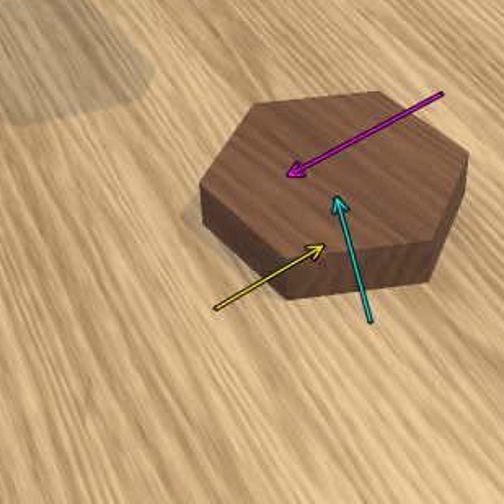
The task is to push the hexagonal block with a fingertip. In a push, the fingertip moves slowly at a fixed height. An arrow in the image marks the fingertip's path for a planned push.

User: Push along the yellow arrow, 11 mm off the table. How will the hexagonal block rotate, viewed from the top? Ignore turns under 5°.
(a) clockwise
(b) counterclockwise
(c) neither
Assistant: b
